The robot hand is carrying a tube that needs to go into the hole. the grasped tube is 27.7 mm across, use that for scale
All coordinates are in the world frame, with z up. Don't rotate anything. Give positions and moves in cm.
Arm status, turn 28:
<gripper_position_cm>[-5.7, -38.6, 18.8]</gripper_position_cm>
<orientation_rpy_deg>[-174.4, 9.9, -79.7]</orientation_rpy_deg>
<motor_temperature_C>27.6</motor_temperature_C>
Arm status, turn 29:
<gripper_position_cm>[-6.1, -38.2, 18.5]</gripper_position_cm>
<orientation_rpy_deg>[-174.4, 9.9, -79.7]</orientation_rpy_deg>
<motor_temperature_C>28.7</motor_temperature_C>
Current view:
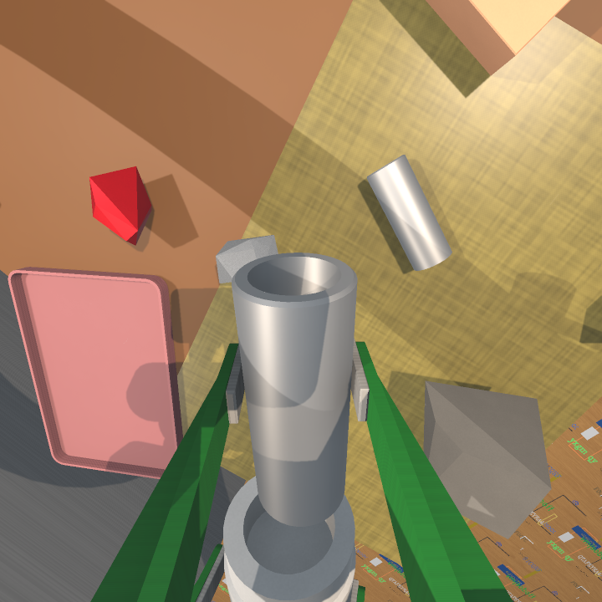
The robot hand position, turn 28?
[-5.7, -38.6, 18.8]
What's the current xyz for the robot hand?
[-6.1, -38.2, 18.5]
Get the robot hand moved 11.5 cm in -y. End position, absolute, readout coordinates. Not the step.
[-6.1, -49.7, 18.5]
